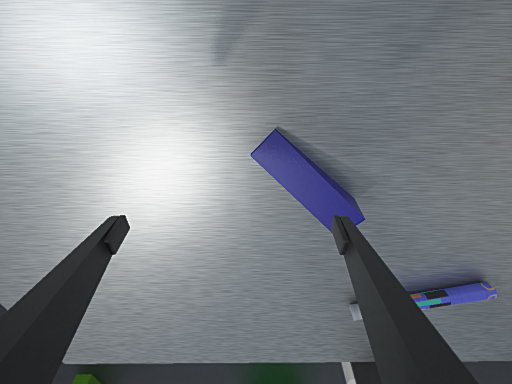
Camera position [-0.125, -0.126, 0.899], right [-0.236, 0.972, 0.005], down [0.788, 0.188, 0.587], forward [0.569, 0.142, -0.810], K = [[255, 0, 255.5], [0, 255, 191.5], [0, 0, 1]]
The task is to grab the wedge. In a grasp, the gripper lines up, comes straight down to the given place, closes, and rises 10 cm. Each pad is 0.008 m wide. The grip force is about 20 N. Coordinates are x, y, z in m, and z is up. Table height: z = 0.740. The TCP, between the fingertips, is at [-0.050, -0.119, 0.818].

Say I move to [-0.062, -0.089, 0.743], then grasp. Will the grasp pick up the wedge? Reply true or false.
false

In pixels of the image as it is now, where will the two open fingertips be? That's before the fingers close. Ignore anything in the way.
[221, 138] and [353, 138]

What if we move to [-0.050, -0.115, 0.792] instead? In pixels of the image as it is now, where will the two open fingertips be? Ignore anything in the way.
[156, 188] and [326, 188]

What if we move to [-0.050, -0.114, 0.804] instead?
[151, 203] and [334, 203]

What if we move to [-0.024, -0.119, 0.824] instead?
[126, 271] and [311, 271]

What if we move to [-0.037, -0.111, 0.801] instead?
[159, 221] and [327, 221]

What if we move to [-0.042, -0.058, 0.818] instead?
[260, 256] and [440, 256]
